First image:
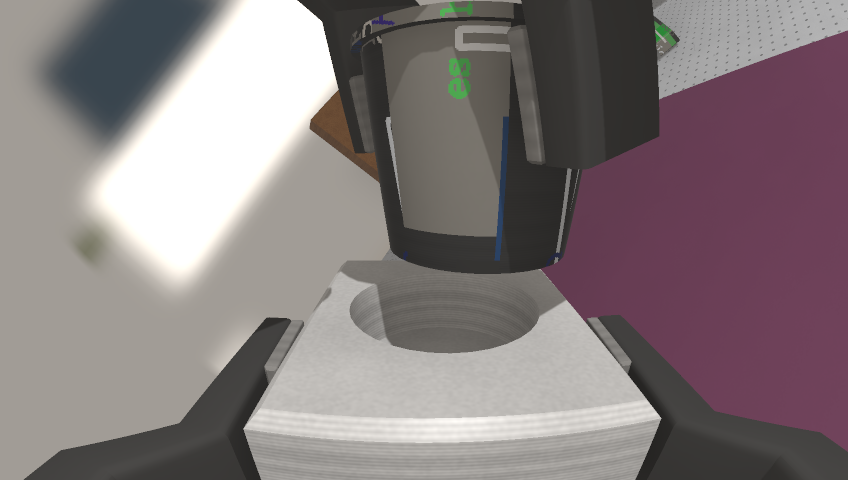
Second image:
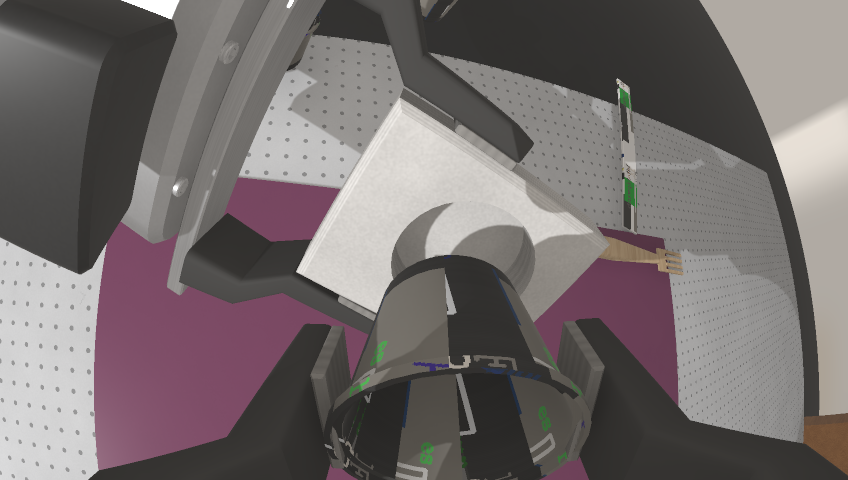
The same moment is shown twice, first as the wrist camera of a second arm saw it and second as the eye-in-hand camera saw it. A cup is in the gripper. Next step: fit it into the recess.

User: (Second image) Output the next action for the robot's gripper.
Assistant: Shift the cup 4.2 mm right and 3.5 mm towards the camera. Then guide it straight in.
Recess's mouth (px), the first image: [444, 304]
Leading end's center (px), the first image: [477, 244]
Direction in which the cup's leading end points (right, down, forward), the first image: [0.00, 0.97, 0.25]
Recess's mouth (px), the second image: [464, 267]
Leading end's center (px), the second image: [450, 312]
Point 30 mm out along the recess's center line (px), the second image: [476, 364]
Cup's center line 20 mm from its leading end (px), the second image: [454, 385]
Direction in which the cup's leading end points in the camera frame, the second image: [0.01, -0.50, 0.86]
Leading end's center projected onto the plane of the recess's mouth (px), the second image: [447, 281]
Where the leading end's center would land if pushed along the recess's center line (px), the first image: [474, 305]
